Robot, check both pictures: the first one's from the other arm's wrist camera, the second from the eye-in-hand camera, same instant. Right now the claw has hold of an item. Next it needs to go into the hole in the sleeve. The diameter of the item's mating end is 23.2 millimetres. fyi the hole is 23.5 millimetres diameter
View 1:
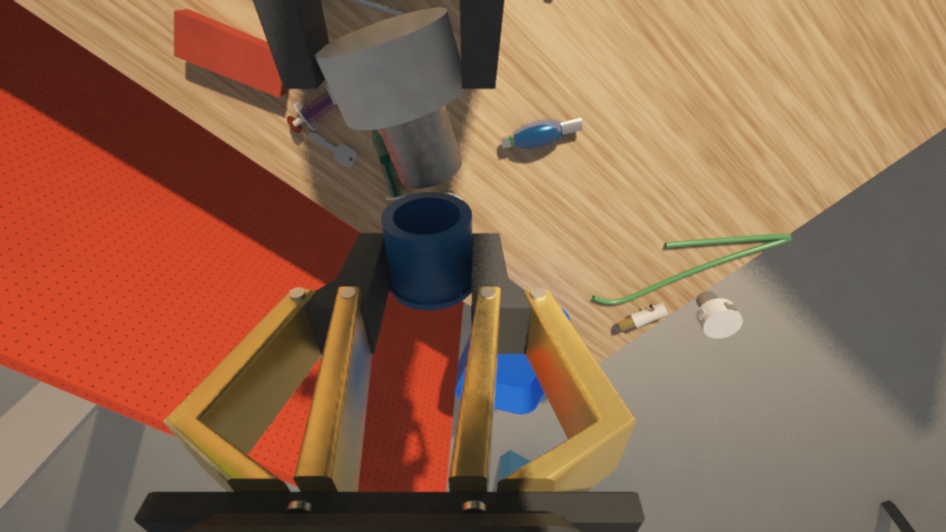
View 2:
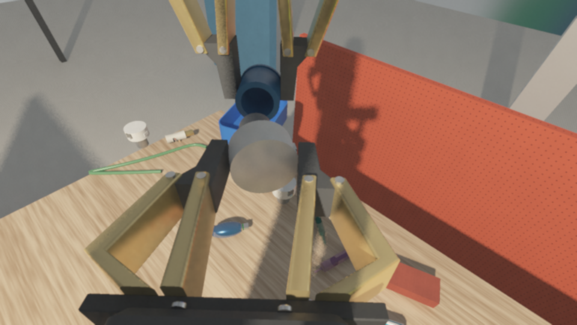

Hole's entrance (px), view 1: [426, 215]
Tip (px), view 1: [432, 171]
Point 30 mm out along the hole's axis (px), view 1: [419, 131]
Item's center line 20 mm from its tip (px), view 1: [412, 118]
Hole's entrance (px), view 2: [257, 103]
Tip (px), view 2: [255, 126]
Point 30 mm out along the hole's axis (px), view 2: [251, 125]
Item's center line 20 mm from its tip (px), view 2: [259, 142]
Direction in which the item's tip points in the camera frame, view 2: [-0.24, -0.63, 0.74]
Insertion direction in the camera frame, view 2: [0.02, -0.64, 0.77]
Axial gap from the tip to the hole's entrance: 9.4 mm
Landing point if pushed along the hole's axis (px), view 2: [256, 119]
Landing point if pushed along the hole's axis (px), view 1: [433, 194]
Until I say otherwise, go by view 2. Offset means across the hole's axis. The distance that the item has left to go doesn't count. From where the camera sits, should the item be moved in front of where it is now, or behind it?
in front
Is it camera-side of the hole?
No.
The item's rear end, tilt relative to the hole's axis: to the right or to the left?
Right
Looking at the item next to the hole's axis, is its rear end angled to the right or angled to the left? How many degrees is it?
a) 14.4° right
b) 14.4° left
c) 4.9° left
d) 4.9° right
a
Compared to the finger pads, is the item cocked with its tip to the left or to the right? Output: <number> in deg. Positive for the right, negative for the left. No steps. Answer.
-14.8
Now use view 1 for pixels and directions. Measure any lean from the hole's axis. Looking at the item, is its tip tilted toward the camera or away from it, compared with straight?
toward
